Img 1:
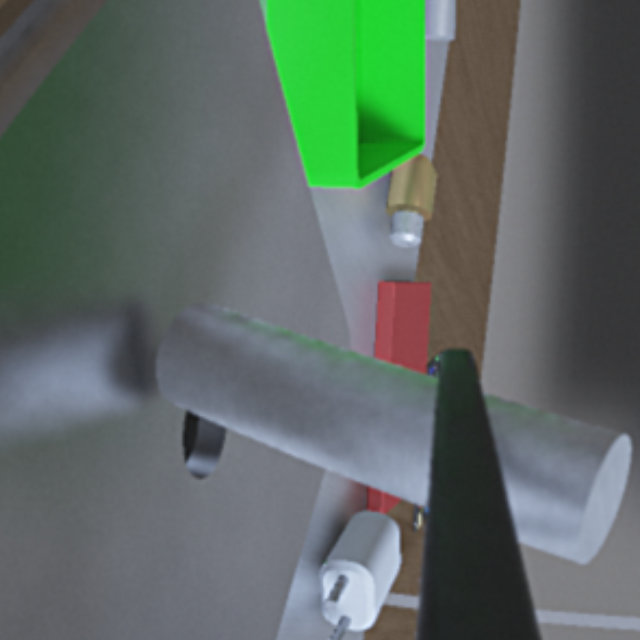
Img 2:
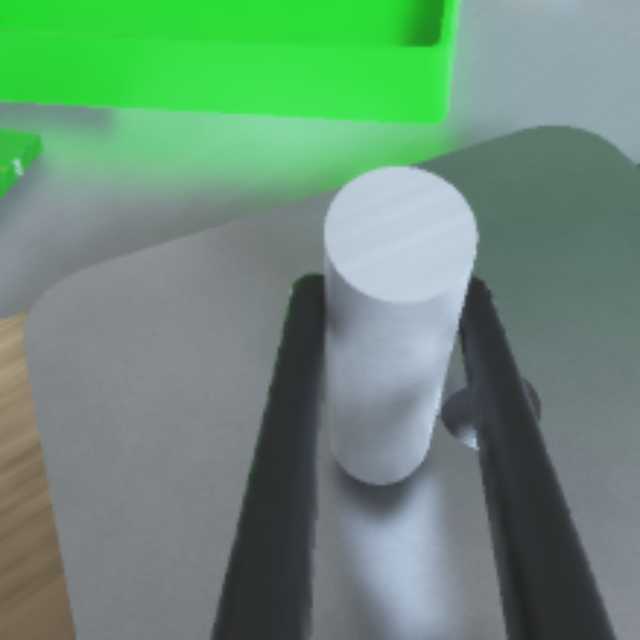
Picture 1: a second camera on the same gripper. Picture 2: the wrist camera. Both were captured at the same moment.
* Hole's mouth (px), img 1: (205, 428)
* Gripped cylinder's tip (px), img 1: (194, 354)
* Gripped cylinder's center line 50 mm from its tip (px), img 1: (502, 466)
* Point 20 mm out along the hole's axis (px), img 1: (321, 443)
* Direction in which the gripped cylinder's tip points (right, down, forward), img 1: [-0.86, -0.19, 0.48]
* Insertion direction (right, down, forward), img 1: [-0.97, -0.04, 0.22]
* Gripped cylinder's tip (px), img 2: (379, 431)
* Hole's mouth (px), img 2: (489, 405)
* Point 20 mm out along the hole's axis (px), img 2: (494, 321)
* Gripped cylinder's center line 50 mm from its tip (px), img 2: (394, 288)
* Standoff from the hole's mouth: 4 mm
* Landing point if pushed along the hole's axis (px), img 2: (380, 448)
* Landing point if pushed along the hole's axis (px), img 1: (168, 351)
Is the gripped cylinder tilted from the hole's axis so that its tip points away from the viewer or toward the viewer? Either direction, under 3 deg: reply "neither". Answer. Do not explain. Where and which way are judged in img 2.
Away
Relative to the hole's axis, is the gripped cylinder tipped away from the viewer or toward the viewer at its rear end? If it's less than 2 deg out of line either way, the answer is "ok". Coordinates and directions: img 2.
Toward
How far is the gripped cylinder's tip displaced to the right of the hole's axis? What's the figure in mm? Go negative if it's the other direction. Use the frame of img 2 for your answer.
-17
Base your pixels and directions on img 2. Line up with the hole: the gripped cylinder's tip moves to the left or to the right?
Right
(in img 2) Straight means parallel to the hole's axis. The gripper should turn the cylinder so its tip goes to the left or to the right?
So the tip goes to the right.
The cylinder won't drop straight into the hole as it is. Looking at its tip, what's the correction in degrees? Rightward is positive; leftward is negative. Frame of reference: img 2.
+4°
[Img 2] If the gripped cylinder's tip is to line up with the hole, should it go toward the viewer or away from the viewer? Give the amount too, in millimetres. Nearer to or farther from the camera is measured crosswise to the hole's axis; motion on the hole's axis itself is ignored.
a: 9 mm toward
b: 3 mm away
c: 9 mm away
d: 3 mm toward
c
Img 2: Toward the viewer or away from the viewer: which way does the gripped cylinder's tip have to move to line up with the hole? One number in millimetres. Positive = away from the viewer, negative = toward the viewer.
9
